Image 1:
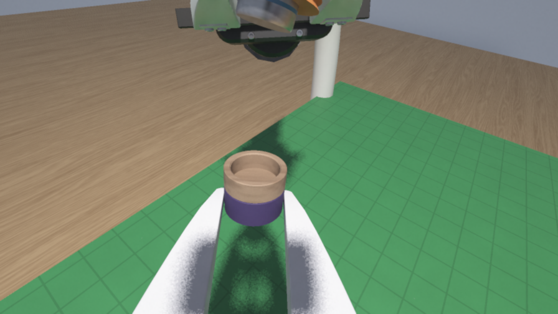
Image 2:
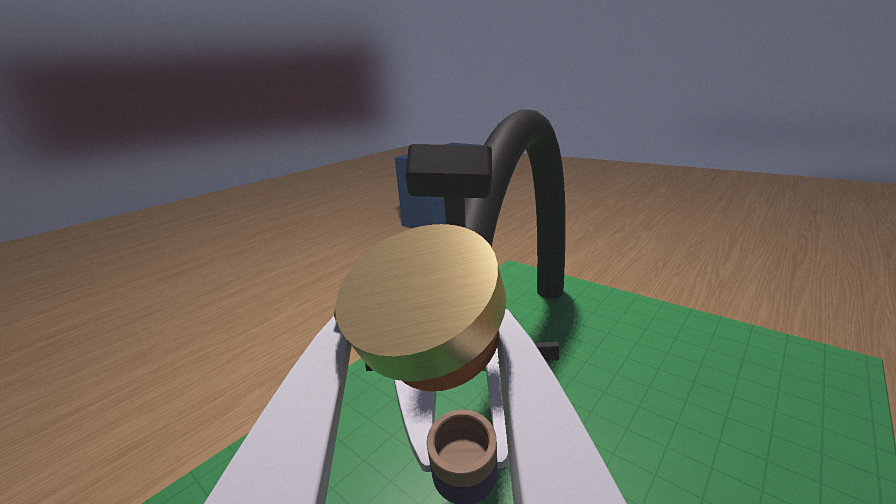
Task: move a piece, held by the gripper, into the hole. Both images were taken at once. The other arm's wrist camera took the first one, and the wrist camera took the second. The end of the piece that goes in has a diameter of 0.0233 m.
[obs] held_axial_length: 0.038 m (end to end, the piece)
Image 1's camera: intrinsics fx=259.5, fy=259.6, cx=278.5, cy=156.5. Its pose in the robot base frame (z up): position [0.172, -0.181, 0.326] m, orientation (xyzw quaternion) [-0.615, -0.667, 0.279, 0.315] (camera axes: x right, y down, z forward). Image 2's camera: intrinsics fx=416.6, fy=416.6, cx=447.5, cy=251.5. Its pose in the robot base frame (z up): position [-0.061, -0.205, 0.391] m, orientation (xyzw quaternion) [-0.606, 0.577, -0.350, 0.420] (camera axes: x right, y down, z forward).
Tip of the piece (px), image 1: (263, 23)
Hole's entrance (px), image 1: (255, 166)
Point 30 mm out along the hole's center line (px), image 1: (258, 109)
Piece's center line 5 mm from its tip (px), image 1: (267, 10)
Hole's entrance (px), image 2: (461, 439)
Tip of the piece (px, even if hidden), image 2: (450, 351)
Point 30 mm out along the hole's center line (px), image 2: (457, 395)
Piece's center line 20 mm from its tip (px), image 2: (433, 318)
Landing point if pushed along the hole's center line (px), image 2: (461, 454)
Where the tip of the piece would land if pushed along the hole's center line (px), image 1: (256, 158)
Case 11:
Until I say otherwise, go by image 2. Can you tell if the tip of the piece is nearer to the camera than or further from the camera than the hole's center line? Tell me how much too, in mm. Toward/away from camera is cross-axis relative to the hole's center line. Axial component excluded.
7.1 mm nearer
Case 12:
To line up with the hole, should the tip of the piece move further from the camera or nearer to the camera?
Further
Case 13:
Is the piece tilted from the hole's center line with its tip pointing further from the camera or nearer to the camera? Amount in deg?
10° further
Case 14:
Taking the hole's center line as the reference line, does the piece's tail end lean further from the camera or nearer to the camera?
Nearer
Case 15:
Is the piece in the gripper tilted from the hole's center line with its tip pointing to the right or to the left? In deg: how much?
13° right
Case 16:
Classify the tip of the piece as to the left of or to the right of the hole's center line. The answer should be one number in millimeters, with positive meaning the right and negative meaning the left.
-0.8
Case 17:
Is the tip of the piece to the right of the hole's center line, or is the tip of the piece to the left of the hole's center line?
Left
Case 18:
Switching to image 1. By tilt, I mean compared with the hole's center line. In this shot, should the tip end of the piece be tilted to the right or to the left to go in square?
It should be tilted to the right.
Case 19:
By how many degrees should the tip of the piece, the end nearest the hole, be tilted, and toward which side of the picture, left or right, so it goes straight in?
12° to the right
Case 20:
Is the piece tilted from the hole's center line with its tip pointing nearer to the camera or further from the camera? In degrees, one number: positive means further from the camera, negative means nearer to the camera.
-10
